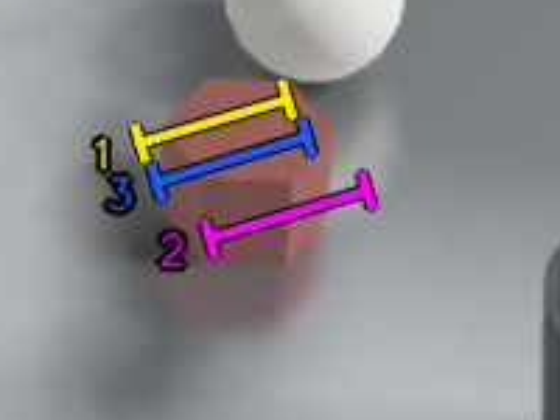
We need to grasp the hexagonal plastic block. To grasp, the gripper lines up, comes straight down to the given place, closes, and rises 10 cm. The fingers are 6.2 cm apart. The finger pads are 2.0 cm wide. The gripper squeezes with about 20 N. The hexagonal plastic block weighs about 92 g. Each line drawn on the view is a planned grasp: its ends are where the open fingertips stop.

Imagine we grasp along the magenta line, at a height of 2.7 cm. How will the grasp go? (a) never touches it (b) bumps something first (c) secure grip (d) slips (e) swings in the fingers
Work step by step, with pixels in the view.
Open fingertips: (209, 238) and (366, 190)
Way in: clear.
The fingers overlap it by 1.4 cm from their tips.
They meet a corner or a slope.
That's too steep for friction to hold.
Answer: d
